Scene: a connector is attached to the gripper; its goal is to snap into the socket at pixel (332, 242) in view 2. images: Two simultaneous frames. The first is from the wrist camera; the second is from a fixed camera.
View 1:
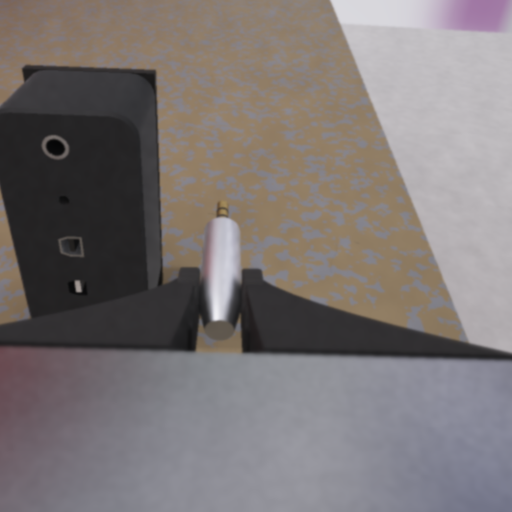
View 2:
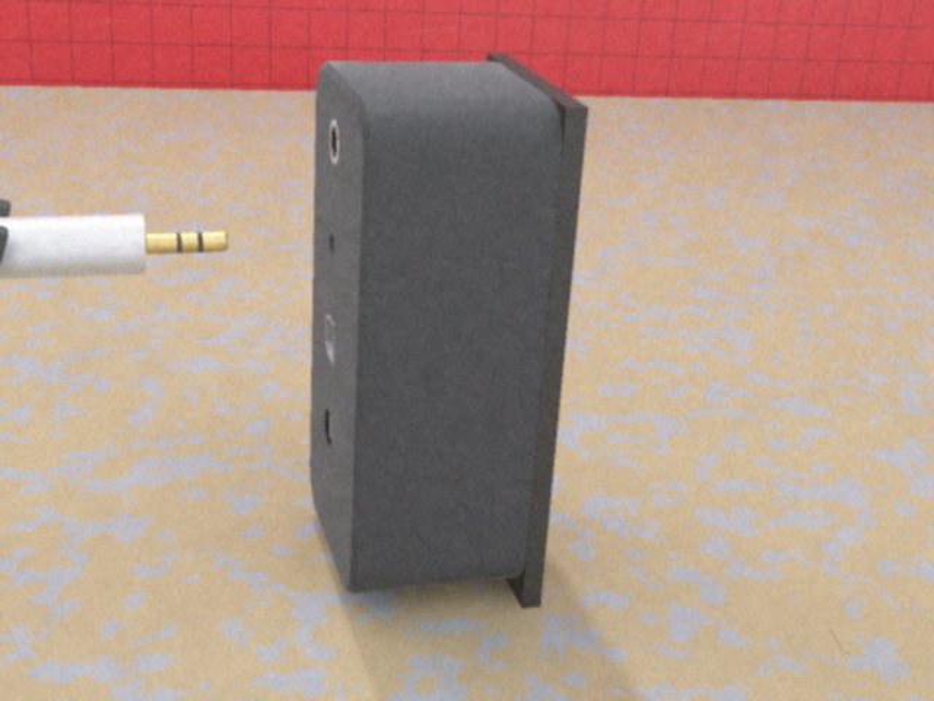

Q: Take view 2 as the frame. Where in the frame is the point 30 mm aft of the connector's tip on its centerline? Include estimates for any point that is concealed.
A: (43, 247)
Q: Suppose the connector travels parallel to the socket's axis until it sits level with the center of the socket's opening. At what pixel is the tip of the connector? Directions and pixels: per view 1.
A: (223, 157)
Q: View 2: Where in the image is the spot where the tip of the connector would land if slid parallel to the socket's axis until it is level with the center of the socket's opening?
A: (398, 236)
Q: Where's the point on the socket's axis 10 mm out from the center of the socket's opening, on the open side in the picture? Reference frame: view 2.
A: (287, 243)
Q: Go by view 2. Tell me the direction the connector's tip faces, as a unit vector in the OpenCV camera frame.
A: [0.96, -0.05, 0.28]
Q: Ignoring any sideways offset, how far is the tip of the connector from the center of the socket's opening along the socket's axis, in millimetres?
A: 30 mm
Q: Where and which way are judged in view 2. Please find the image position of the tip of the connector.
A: (227, 241)
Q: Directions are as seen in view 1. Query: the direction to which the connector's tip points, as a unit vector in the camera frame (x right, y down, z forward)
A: [0.03, -0.52, 0.85]
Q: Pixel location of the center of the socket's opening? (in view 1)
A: (63, 200)
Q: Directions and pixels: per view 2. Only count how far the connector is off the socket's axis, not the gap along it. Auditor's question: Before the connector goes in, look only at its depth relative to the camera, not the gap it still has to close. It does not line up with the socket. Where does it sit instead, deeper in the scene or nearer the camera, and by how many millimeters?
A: Nearer the camera, 64 mm
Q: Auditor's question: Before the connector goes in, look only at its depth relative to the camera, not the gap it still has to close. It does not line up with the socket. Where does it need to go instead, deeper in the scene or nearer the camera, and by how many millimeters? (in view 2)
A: Deeper in the scene, 64 mm
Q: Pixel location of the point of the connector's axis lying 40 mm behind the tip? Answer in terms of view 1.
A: (220, 298)
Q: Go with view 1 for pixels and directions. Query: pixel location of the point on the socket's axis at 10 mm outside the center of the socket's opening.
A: (55, 215)
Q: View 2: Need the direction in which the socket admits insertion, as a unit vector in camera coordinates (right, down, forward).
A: [0.96, -0.05, 0.28]
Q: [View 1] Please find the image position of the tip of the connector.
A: (222, 204)
